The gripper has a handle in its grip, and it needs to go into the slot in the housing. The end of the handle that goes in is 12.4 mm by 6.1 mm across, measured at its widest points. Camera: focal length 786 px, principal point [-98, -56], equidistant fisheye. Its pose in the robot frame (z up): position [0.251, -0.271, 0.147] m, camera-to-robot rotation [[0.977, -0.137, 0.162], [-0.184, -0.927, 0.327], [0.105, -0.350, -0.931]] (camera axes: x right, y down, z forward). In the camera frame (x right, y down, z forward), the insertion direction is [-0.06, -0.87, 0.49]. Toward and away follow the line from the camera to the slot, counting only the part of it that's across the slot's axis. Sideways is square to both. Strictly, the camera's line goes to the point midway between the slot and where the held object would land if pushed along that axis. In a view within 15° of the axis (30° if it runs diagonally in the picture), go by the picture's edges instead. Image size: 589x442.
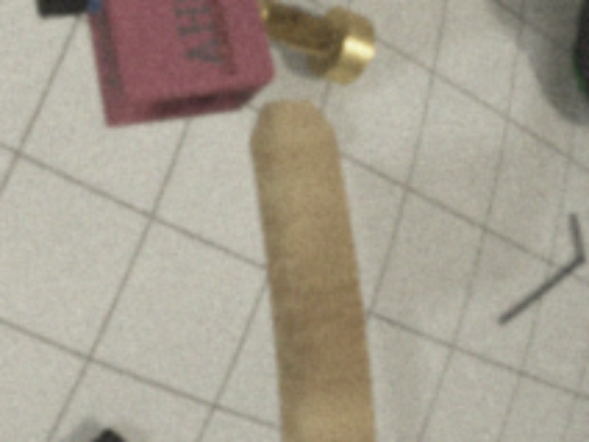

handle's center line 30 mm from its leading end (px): [322, 349]
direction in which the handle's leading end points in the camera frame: [0.00, -0.85, 0.53]
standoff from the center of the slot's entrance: 0.3 cm
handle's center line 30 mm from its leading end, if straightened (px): [332, 346]
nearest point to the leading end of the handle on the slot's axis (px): [194, 129]
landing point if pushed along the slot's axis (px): [281, 81]

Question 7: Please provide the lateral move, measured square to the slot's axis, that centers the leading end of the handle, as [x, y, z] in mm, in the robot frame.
[-10.3, 0.4, -6.3]

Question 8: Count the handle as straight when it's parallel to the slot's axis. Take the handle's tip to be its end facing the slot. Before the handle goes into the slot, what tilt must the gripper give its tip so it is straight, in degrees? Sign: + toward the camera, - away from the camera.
+4°

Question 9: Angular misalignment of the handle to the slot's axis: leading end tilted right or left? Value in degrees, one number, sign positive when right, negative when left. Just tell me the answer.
2

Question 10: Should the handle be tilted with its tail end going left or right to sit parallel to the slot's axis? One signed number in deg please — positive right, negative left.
2

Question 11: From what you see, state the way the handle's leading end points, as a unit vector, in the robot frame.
[0.21, 0.96, -0.20]

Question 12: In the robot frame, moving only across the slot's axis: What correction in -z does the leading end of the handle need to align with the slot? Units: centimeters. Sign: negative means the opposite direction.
0.6

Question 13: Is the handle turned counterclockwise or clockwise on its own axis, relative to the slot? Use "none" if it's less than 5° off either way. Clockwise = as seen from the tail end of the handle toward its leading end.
clockwise

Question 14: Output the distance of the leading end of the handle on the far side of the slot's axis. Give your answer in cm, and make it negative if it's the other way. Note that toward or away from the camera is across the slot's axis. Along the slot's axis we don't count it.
0.0
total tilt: 4°
